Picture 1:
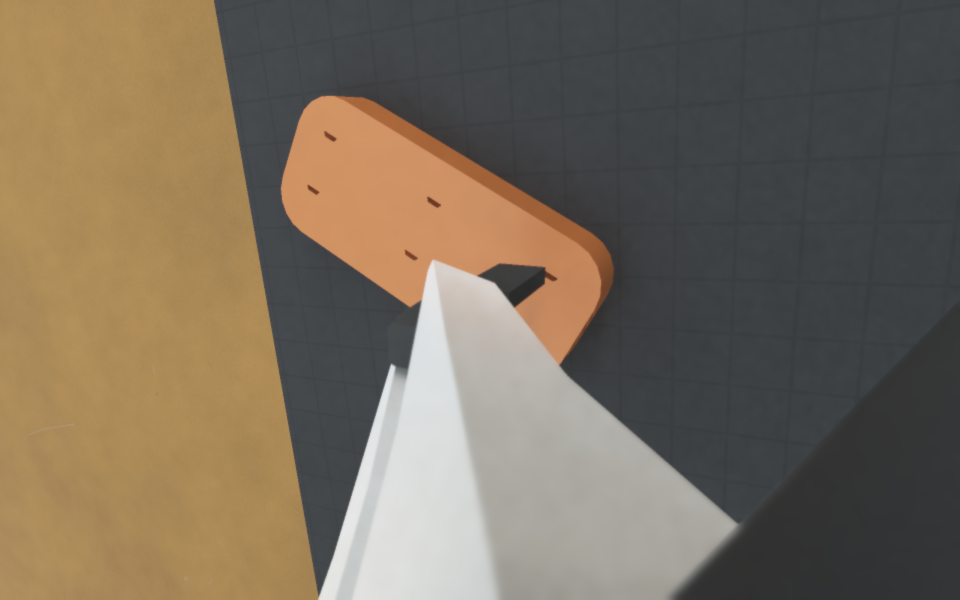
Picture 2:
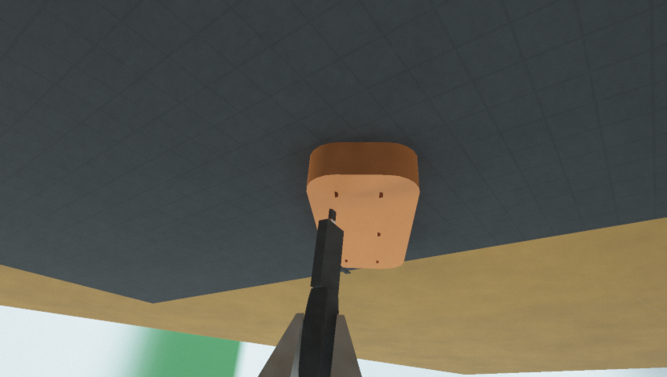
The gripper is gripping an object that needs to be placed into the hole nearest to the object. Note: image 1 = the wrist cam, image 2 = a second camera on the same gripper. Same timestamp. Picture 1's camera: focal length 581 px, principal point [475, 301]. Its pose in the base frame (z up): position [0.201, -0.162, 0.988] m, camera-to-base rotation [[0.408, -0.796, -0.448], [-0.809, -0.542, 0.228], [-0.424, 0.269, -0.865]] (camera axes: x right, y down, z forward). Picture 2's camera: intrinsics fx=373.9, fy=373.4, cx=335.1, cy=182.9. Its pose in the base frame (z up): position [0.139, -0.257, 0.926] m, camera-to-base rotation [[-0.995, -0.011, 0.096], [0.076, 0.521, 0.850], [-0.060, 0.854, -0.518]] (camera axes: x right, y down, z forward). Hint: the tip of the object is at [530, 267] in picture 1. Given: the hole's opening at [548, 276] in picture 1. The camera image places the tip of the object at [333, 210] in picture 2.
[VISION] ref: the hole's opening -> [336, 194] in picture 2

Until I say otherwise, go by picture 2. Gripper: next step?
Turn the object 28° clockwise, as seen from its rear end. Move the object 1 mm right and 4 mm towards the camera. Then slide it straight in.

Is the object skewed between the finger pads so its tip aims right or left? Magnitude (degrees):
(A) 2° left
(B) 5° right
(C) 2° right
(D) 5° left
C
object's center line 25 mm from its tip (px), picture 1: [490, 294]
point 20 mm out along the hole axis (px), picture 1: [518, 298]
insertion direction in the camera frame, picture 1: [0.42, -0.27, 0.86]
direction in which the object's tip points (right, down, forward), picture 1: [0.39, -0.26, 0.88]
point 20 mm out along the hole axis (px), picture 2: [332, 247]
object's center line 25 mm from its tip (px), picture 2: [325, 278]
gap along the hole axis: 5 mm
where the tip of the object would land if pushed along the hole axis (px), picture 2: [334, 199]
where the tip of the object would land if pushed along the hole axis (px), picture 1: [537, 263]

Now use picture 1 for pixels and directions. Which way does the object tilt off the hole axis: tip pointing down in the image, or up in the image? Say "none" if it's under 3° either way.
none
